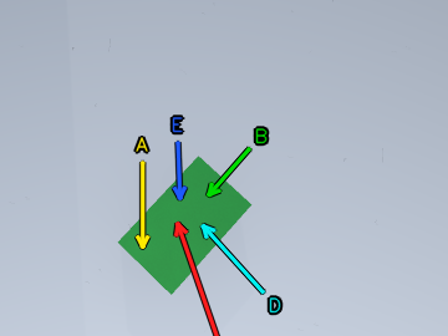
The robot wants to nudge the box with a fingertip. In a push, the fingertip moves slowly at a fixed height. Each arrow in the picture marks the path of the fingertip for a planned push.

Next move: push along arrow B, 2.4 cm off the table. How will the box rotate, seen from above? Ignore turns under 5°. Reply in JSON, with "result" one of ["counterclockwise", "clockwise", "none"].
{"result": "none"}
